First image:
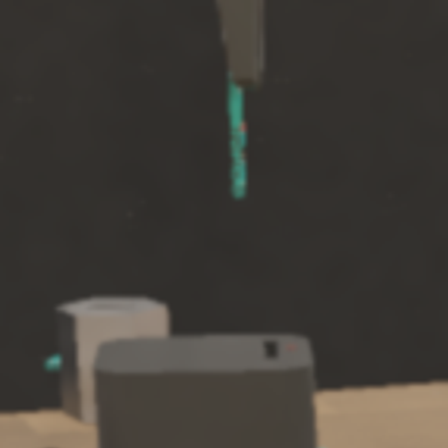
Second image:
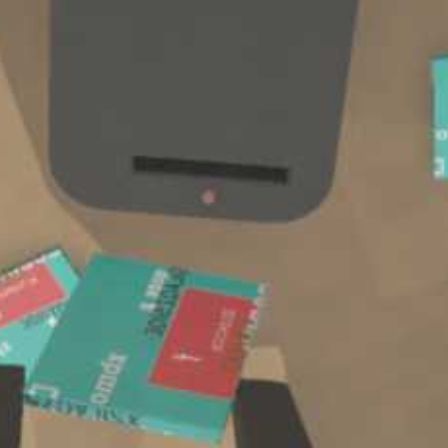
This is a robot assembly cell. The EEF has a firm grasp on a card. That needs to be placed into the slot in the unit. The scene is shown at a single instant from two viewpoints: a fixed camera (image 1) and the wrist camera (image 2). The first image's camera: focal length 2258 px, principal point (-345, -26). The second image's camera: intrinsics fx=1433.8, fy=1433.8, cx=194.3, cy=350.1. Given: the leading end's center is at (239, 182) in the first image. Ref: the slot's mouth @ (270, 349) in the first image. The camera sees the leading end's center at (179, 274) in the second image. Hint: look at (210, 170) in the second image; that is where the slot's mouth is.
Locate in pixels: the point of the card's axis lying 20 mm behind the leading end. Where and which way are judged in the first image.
(235, 96)
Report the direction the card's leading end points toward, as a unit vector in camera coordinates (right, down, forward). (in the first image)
[0.08, 0.98, 0.17]
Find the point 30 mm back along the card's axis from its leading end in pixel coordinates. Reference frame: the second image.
(124, 407)
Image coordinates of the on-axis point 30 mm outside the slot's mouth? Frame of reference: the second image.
(204, 270)
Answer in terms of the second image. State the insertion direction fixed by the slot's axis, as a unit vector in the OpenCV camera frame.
[0.04, -0.57, 0.82]
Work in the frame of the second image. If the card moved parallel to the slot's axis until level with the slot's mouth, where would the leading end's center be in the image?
(191, 143)
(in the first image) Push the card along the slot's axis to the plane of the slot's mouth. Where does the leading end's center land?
(250, 352)
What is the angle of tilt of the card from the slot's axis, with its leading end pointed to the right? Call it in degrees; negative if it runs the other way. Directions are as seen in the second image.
10
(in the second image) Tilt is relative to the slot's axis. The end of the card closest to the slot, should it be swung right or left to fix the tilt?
It should be swung left.
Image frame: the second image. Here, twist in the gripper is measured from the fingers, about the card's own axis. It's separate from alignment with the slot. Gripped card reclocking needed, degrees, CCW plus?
-2°
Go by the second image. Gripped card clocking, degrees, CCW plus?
+2°
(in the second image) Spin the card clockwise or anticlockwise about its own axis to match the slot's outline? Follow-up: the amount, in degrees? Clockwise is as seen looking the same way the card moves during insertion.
Anticlockwise, 1 deg
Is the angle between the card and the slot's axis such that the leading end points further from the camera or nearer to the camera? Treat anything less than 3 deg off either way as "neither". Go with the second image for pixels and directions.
neither
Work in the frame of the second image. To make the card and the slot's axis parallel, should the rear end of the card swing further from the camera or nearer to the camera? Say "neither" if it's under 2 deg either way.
neither
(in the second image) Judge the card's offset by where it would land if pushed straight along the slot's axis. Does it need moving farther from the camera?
Yes.
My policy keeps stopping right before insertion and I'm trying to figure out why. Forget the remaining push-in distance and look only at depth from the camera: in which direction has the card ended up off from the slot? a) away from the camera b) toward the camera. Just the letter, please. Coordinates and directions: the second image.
b
